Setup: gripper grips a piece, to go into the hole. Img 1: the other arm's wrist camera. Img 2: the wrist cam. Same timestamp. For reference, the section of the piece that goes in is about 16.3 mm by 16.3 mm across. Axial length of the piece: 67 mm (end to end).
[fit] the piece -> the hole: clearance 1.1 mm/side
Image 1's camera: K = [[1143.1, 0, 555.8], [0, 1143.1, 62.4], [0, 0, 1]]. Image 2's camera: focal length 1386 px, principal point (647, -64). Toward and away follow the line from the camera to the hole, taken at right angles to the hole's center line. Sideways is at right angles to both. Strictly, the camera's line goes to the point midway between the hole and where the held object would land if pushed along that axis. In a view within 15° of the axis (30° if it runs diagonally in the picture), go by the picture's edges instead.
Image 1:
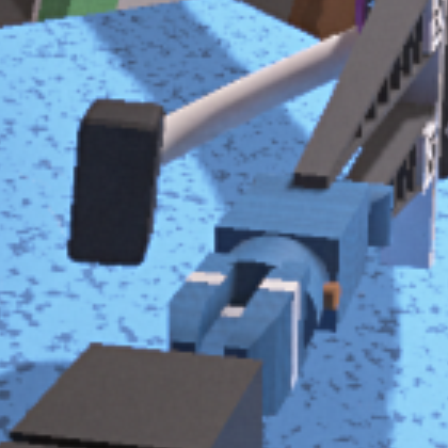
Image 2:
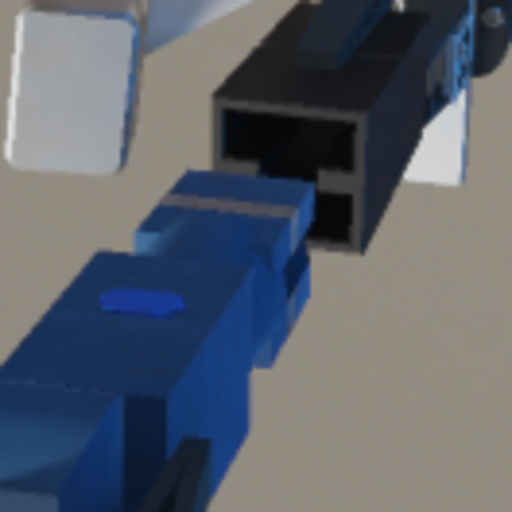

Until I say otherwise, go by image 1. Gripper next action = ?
It's lined up and straight, so slide it straight in.

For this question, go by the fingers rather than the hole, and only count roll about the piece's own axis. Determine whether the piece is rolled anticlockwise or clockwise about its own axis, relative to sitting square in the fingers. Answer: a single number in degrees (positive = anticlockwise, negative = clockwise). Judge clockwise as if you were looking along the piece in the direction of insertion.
0
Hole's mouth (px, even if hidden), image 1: (178, 425)
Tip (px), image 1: (209, 379)
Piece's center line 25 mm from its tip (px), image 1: (264, 296)
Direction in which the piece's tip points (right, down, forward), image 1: [-0.06, 0.27, -0.96]
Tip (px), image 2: (262, 214)
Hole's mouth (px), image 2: (287, 177)
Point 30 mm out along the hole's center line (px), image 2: (214, 284)
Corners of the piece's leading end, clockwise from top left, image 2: (222, 172), (304, 181), (301, 254), (221, 246)
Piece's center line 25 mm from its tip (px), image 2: (195, 312)
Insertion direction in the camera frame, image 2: [0.04, -0.26, 0.96]
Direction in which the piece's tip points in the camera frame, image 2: [0.05, -0.26, 0.96]
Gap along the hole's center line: 12 mm
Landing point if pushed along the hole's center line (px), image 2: (288, 176)
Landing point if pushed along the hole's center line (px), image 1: (178, 426)
